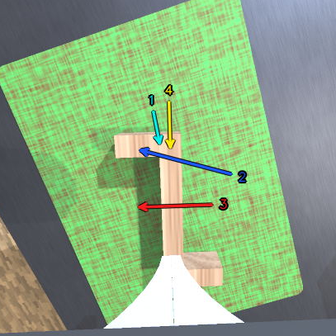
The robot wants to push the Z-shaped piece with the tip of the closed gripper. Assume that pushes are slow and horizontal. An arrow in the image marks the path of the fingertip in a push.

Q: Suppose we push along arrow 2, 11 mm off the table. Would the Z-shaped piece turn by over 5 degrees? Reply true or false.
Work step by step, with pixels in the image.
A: The push goes from (230, 174) to (141, 150).
In the image, it goes mostly left.
The center of mass is at (171, 210).
The push's line passes above the center of mass.
Pushing left, above the center of mass, turns it counterclockwise.
Answer: true
